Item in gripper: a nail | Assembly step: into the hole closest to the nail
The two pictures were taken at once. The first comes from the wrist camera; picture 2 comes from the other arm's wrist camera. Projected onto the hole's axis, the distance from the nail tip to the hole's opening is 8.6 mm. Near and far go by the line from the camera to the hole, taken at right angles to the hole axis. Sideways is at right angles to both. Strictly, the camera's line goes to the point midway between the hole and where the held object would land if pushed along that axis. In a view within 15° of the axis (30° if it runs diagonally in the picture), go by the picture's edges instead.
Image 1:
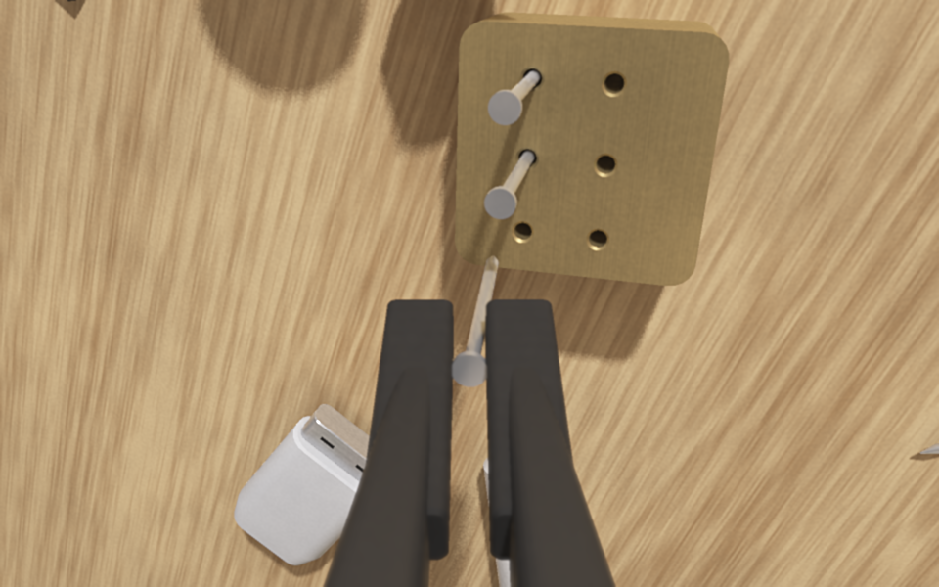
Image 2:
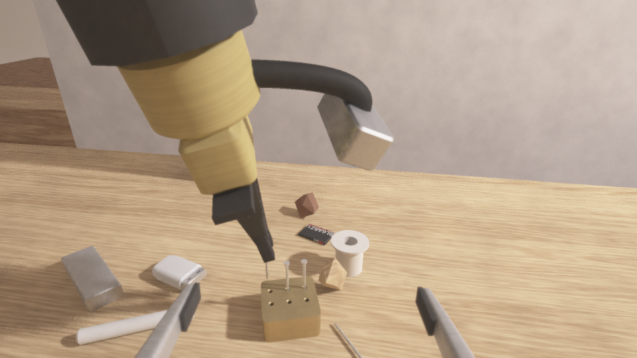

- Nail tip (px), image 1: (493, 256)
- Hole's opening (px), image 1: (522, 232)
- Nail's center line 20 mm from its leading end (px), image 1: (483, 304)
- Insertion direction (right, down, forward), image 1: [0.21, -0.40, 0.89]
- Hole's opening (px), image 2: (270, 291)
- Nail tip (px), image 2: (267, 279)
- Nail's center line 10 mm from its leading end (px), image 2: (266, 270)
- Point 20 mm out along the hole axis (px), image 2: (269, 271)
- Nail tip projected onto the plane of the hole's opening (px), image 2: (267, 288)
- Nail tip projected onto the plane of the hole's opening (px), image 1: (502, 239)
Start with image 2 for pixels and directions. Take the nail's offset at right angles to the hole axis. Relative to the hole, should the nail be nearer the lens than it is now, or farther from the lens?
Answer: Nearer
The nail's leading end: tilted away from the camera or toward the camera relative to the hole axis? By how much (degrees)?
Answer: 6.3° away
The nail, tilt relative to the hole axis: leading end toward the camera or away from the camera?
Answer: Away
